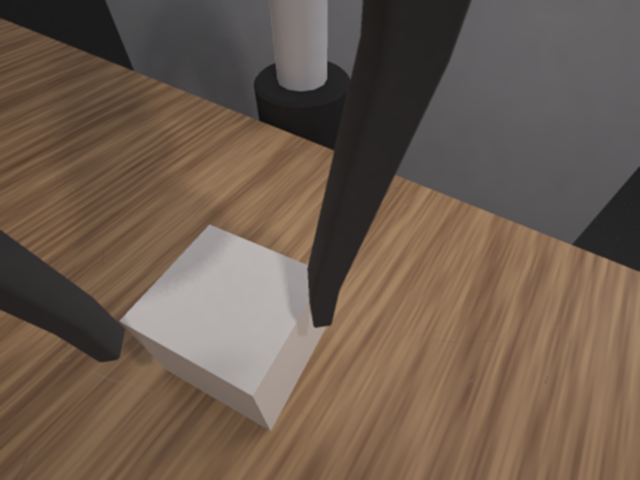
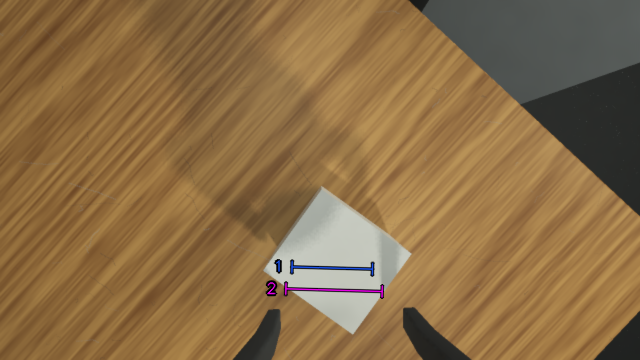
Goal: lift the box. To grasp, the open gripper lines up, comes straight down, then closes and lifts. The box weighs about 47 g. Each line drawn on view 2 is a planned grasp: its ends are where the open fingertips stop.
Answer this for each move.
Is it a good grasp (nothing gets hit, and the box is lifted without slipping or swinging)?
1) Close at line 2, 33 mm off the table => No.
